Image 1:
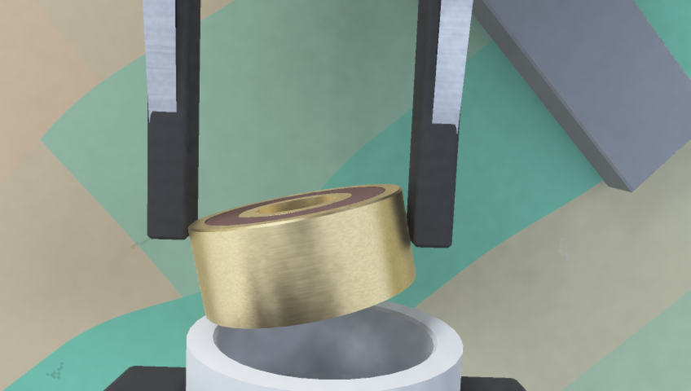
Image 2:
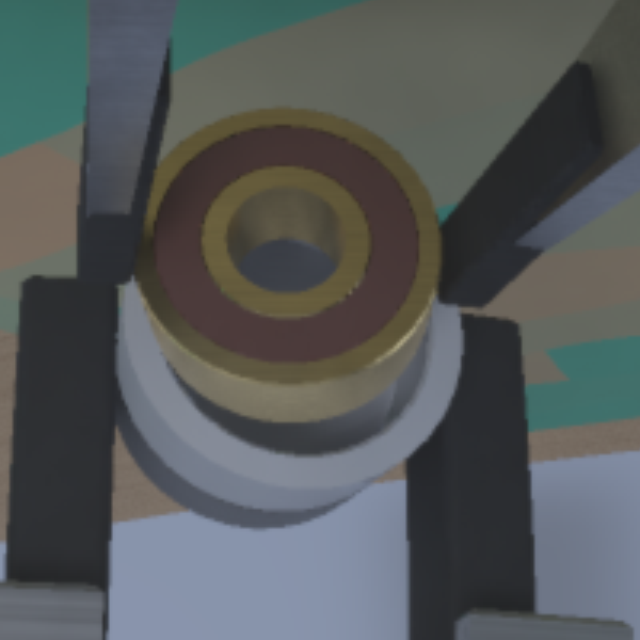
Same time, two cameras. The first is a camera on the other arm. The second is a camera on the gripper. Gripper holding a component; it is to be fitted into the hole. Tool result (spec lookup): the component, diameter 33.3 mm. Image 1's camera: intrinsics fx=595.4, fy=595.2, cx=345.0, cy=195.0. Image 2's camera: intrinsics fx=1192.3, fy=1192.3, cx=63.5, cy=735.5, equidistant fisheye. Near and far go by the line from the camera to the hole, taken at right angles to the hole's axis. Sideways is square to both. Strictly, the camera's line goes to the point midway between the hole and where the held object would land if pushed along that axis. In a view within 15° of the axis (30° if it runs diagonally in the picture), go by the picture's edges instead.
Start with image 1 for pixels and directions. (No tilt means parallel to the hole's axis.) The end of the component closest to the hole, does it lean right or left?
It leans right.
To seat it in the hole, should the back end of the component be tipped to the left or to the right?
right
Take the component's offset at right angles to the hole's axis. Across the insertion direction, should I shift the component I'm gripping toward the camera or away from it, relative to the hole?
I should shift it toward the camera.
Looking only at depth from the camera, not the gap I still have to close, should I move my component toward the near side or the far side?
Toward the near side.
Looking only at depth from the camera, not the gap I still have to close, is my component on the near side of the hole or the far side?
It's on the far side.
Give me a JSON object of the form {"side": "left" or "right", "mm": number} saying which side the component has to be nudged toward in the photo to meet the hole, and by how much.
{"side": "right", "mm": 3}
